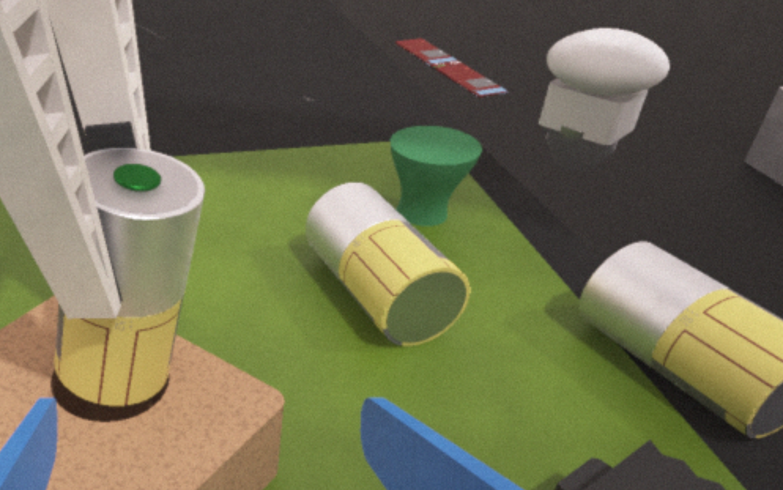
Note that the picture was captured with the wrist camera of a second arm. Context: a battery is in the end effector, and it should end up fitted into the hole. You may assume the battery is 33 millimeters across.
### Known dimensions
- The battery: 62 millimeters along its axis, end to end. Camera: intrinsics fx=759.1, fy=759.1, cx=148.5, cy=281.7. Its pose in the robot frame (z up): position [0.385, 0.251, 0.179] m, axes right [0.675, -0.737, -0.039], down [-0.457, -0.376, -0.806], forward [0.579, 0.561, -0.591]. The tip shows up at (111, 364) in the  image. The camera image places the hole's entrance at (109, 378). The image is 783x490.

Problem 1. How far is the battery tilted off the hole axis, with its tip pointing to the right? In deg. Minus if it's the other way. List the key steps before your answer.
Tip at (111, 364)
50 mm back along its center line: (131, 218)
If it were straight, that would be at (98, 215)
The difference has a component of 32.9 px to the right
At about 4.03 px/mm, that's 32.9 / 4.03 = 8.2 mm
Its top leans asin(8.2 / 50) = 9° that way, so its tip points to the left
=> -9
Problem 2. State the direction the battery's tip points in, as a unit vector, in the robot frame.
[-0.10, 0.13, -0.99]
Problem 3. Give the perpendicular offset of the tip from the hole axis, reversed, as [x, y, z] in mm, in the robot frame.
[-2.4, -1.3, 0.0]
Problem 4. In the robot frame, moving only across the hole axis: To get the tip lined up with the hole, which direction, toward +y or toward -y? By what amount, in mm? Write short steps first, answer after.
Move to the right ≈ -0.9 mm, along [0.75, -0.66, 0.00]
Move away from the viewer ≈ -2.6 mm, along [0.66, 0.75, 0.00]
y: -0.9 × -0.66 + -2.6 × 0.75 = -1.4 mm
=> -y, 1.4 mm
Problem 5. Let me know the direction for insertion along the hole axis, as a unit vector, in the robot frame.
[0.00, 0.00, -1.00]
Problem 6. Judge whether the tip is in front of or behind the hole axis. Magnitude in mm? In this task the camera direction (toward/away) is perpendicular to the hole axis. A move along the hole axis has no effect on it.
behind, 2.6 mm
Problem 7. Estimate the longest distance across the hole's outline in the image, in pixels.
119 px
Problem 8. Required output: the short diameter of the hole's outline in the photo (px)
82 px
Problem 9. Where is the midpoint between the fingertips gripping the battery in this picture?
(116, 261)
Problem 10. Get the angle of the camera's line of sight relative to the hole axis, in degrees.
47°
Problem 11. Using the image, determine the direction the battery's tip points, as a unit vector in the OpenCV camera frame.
[-0.13, 0.79, 0.60]
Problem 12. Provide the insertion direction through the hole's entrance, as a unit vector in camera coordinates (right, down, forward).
[0.04, 0.81, 0.59]
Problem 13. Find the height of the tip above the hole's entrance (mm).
2.9 mm
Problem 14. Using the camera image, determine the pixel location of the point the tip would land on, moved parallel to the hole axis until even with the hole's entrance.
(112, 371)
